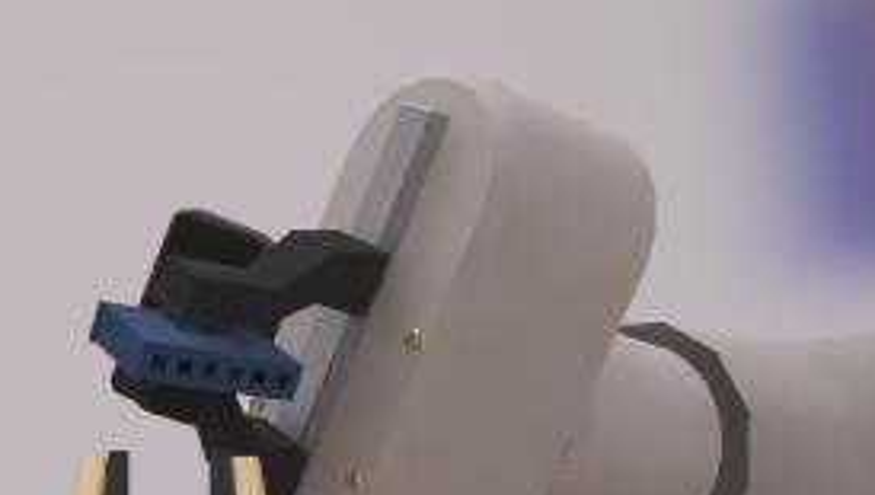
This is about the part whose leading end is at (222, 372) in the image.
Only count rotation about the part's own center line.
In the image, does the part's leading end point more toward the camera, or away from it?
toward
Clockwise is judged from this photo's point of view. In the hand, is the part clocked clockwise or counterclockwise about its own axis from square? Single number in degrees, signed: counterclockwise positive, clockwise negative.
4
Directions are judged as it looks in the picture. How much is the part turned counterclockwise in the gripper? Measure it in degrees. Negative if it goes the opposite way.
4
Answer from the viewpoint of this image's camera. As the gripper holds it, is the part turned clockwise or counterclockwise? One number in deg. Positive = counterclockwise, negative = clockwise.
4
